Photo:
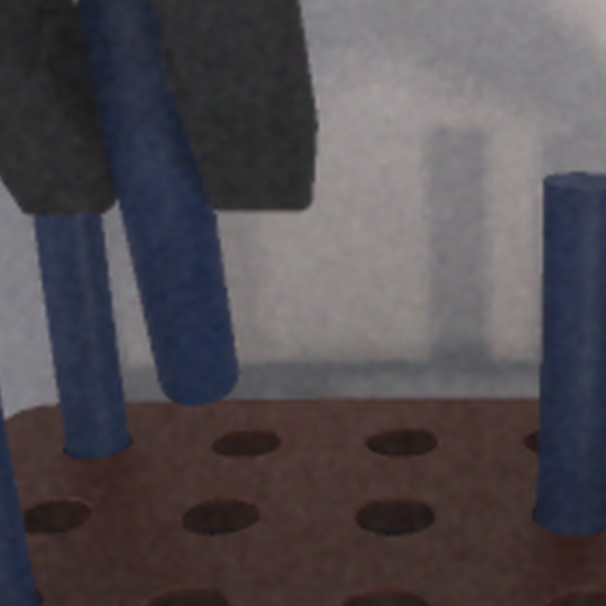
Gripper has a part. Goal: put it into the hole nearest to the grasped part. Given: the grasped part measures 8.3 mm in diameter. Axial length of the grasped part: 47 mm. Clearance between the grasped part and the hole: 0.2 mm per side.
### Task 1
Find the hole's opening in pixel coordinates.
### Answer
(219, 514)

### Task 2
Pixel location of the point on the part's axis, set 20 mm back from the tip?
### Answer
(171, 229)

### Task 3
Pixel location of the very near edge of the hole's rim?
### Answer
(221, 533)

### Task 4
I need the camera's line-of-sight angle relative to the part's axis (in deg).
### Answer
42

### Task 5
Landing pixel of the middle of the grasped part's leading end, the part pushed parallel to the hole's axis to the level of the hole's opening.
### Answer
(214, 527)

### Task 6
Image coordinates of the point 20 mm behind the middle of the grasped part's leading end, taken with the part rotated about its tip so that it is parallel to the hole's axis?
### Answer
(180, 184)

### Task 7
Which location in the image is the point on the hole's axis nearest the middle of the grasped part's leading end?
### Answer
(204, 364)

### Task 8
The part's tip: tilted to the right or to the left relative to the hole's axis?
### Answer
Right

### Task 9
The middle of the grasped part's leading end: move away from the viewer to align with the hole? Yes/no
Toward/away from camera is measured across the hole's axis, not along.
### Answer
Yes

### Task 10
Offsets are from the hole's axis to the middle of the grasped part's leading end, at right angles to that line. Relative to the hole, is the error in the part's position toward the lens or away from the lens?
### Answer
Toward the lens

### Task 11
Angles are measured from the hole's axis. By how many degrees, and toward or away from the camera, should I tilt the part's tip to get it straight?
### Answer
27 degrees, toward the camera.

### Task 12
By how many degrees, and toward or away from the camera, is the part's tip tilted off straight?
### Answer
27 degrees, away from the camera.

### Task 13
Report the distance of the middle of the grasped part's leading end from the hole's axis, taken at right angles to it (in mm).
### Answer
3.0
